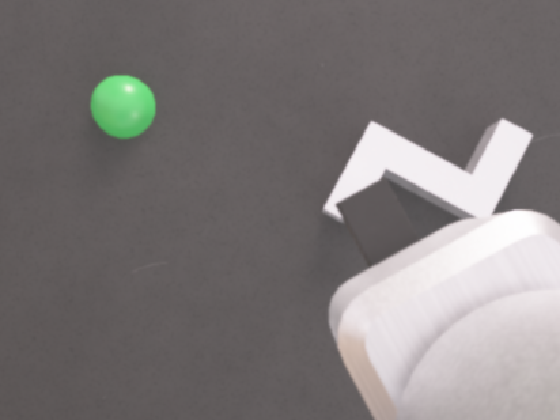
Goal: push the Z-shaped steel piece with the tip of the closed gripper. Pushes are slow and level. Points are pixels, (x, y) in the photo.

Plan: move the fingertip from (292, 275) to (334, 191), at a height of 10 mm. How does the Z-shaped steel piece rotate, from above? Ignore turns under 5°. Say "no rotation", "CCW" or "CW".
CW

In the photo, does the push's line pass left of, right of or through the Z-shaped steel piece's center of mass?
Left of it

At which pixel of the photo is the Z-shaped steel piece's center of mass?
(423, 174)

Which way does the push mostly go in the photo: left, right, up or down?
up
